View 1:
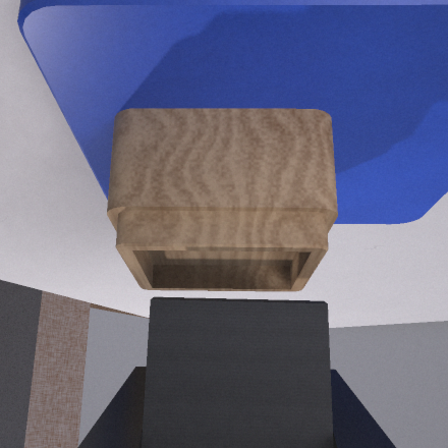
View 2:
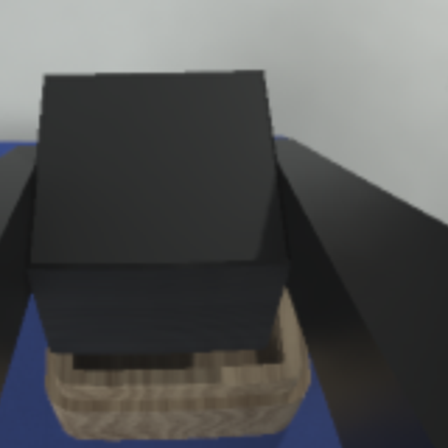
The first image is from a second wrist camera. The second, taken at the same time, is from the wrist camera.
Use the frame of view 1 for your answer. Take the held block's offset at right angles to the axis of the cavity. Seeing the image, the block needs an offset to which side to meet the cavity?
The left

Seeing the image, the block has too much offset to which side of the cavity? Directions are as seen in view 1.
The right

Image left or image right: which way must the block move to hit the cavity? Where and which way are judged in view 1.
Image left

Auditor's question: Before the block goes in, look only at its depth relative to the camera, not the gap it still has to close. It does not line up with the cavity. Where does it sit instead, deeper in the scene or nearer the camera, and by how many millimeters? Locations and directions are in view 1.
Nearer the camera, 1.3 mm

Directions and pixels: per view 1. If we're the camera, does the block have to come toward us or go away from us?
away from us
